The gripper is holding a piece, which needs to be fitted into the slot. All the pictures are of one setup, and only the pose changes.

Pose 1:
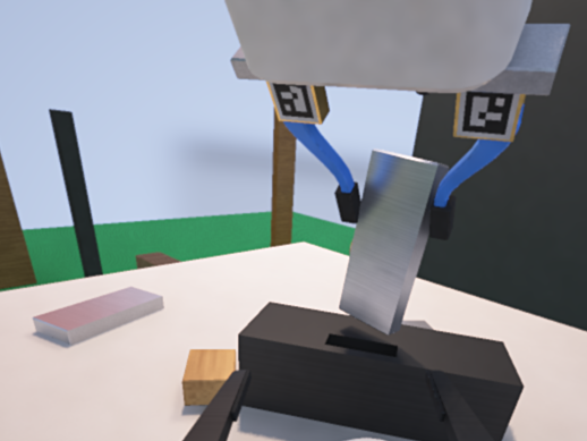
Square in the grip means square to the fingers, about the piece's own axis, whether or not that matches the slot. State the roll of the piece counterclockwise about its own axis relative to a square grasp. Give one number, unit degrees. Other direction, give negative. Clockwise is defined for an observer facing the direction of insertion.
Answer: -17

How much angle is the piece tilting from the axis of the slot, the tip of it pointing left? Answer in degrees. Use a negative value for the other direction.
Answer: 5

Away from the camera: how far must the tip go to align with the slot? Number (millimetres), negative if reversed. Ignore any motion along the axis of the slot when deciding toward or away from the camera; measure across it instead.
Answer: -11.2

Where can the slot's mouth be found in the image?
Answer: (361, 345)

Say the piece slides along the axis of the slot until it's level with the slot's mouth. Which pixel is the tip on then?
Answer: (365, 334)

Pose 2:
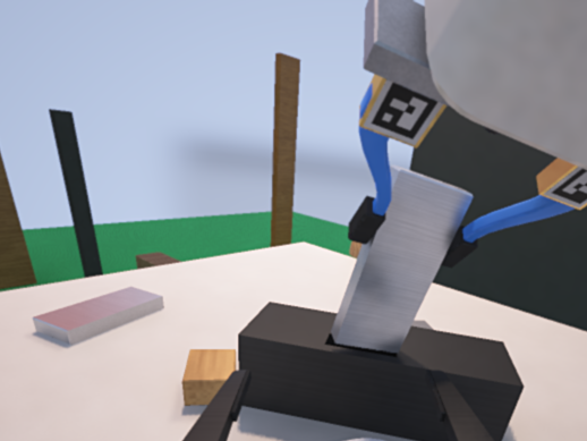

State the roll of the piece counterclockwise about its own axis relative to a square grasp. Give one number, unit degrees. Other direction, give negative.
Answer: 2

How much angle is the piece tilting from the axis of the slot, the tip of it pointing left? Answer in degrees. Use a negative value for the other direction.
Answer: 12

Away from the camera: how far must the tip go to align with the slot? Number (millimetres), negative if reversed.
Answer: 4.5

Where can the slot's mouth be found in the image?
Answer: (361, 345)

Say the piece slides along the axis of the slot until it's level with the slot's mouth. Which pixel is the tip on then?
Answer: (363, 349)

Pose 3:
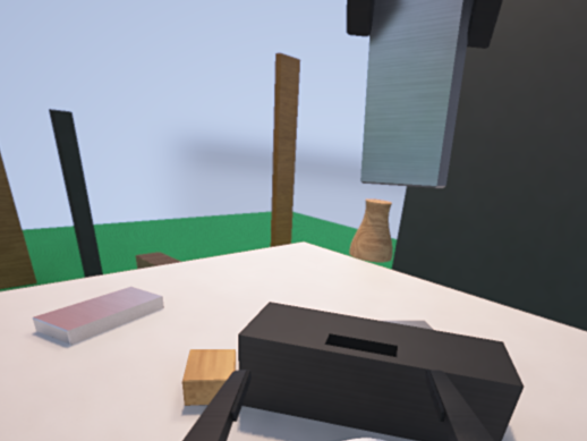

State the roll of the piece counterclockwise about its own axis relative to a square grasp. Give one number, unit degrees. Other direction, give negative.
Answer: -24

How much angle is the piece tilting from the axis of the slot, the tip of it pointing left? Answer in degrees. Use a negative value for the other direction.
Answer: -4

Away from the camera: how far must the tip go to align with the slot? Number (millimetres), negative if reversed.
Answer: 0.8

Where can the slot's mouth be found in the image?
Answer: (361, 345)

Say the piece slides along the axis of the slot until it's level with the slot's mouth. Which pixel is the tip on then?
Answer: (373, 347)

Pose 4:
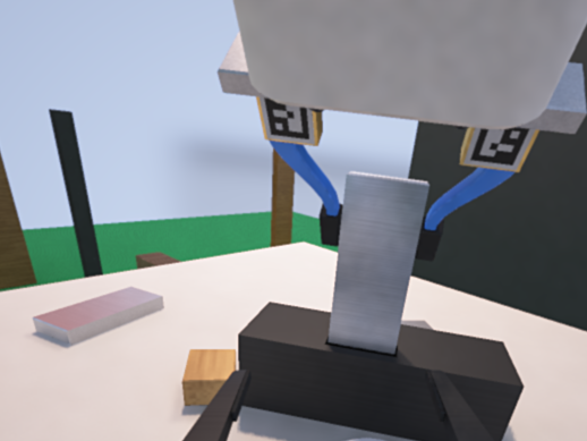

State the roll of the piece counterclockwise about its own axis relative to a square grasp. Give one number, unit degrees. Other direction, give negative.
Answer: 0

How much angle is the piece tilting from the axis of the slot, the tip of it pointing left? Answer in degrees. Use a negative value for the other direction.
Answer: 0

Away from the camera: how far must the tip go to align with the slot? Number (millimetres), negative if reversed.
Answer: 0.0

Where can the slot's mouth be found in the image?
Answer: (361, 345)

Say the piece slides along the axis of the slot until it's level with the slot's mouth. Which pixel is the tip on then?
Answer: (361, 345)

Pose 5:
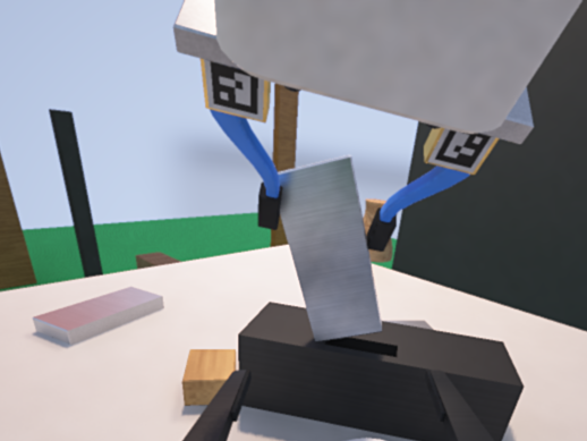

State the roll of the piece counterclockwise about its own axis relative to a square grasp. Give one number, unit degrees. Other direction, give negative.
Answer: -10

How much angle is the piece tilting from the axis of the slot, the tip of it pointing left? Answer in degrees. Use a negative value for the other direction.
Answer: -19

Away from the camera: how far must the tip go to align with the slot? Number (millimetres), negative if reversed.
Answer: -0.4

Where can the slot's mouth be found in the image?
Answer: (361, 345)

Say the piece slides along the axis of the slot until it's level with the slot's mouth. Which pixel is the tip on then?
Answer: (347, 342)

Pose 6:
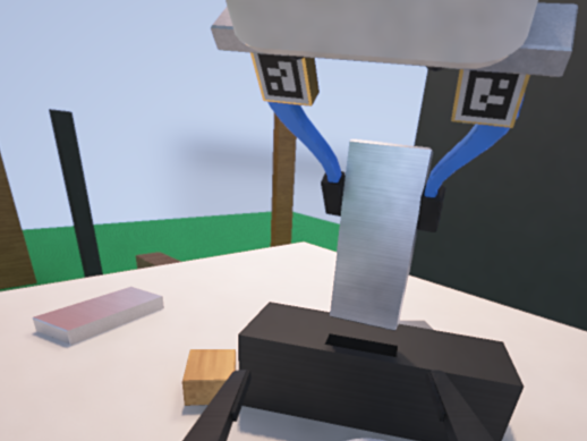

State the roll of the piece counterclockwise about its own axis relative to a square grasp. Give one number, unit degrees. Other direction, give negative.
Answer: 0

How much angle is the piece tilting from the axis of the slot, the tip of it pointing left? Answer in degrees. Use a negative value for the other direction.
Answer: 0

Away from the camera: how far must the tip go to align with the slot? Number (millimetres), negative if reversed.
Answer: -2.5

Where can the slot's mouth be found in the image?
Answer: (361, 345)

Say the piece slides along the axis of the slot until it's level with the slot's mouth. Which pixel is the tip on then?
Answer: (360, 342)

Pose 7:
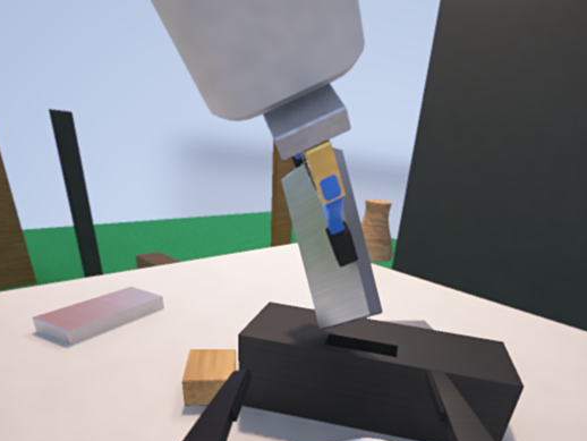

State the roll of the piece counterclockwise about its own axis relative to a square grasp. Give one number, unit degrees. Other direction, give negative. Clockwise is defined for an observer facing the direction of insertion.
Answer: 35

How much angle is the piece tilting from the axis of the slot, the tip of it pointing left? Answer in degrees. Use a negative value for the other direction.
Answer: -23

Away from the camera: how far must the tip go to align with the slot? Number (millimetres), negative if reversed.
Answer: 1.3

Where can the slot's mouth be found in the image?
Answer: (361, 345)

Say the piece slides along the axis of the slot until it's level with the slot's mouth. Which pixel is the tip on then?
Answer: (347, 344)
